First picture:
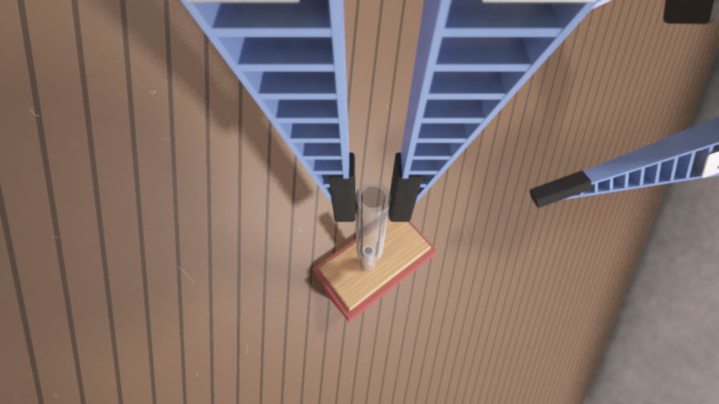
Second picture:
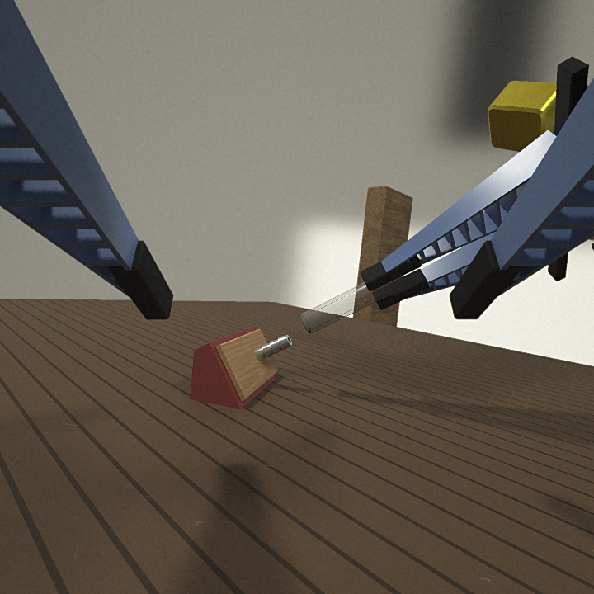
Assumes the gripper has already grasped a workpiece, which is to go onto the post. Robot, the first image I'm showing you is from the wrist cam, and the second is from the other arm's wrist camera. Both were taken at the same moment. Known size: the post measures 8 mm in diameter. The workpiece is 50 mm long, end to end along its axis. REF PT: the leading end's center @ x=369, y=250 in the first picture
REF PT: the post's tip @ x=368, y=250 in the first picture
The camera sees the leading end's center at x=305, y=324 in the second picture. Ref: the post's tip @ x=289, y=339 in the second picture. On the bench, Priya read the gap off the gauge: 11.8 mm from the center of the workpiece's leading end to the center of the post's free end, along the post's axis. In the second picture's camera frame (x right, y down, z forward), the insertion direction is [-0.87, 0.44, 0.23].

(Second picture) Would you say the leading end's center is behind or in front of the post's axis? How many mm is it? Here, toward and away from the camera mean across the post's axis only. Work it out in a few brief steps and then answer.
The second picture: leading end at x=305, y=324, post at x=289, y=339
The first picture: leading end at x=369, y=250, post at x=368, y=250
Let g be the gap along the axis, d the offset away from the second picture's camera, and s the offset downward in the second picture
s ≈ -3.8 mm
In the second picture it looks 12.1 mm out along the axis: 0.96 g + 0.29 d = 12.1
In the first picture it looks 0.3 mm across the axis (right is positive): -0.76 d - 0.65 s = 0.3
Solving: g = 11.7 mm, d = 2.9 mm
So: behind, 2.9 mm
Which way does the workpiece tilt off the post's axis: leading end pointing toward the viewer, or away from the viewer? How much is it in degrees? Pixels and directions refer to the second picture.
0 degrees
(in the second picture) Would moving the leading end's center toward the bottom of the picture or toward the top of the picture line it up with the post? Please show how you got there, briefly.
Leading end at x=305, y=324, post at x=289, y=339
Gap along the axis ≈ 11.8 mm
Pushed straight on, it lands at x=287, y=333
Its miss has a component of 6.8 px toward the top of the picture
Scale that way ≈ 1.78 px/mm
Offset = 6.8 / 1.78 = 3.8 mm
So: down
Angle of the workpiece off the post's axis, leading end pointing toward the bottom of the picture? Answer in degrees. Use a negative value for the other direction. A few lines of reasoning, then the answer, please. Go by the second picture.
Leading end at x=305, y=324
30 mm back along its center line: x=353, y=300
If it were straight, that would be at x=354, y=300
The difference has a component of 0.6 px toward the top of the picture
At about 1.85 px/mm, that's 0.6 / 1.85 = 0.3 mm
Its back end leans asin(0.3 / 30) = 1° that way, so its leading end points toward the bottom of the picture
So: 1
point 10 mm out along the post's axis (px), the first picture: x=369, y=242
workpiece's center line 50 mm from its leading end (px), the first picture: x=373, y=197
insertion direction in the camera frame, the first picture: [0.00, 0.50, 0.86]
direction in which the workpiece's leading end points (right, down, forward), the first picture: [0.00, 0.49, 0.87]
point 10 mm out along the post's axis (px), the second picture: x=305, y=332
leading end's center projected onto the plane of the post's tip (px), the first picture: x=368, y=259
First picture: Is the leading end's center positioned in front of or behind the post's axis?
in front
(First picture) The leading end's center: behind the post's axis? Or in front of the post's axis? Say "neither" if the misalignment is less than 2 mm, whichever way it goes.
in front
